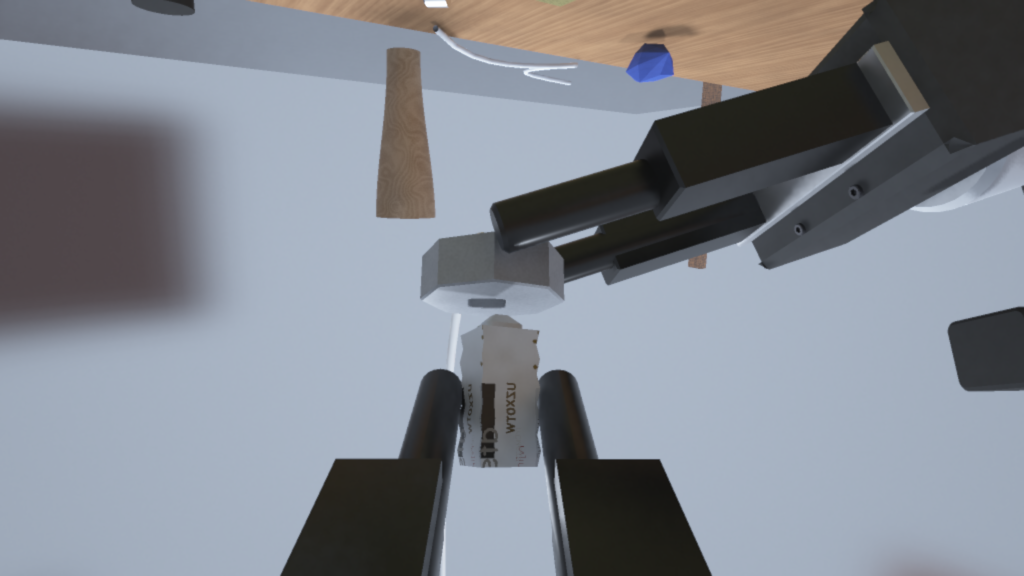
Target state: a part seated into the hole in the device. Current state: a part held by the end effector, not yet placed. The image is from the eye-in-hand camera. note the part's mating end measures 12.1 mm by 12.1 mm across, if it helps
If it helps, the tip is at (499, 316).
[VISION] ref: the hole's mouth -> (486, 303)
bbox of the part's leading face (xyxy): [488, 313, 509, 318]
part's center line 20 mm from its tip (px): (498, 379)
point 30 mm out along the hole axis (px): (485, 391)
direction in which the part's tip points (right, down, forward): [0.00, -0.96, 0.27]
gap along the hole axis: 8.0 mm
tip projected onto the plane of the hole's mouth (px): (499, 292)
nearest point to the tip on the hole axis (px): (486, 326)

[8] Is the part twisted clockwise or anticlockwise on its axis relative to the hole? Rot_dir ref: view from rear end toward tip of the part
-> clockwise

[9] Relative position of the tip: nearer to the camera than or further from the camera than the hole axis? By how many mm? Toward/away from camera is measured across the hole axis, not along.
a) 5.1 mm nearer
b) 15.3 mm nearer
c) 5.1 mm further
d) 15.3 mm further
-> b

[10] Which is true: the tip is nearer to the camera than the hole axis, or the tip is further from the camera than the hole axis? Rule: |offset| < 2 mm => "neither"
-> nearer

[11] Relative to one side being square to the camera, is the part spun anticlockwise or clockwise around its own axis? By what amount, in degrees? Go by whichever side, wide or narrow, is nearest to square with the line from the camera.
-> 23.9° clockwise

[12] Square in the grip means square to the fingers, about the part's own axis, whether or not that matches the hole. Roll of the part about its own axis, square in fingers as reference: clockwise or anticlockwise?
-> clockwise
